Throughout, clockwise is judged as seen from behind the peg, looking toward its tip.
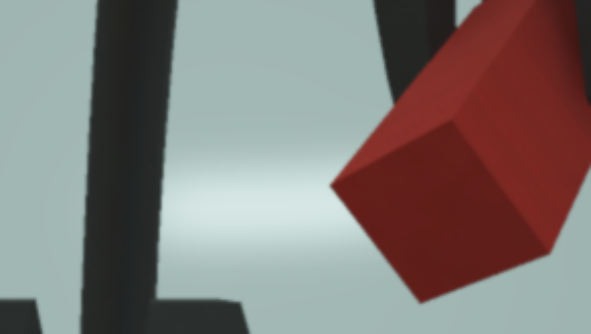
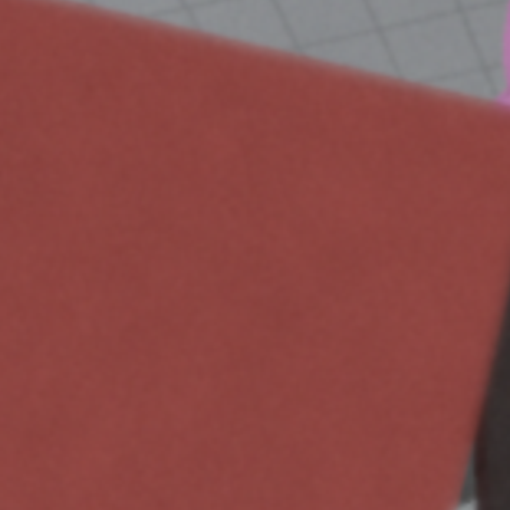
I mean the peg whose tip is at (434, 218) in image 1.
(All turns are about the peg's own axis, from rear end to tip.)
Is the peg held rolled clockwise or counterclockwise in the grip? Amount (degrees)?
Clockwise, 13°

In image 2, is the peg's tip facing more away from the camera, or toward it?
Away

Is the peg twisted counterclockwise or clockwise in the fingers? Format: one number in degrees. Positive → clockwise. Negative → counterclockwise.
13
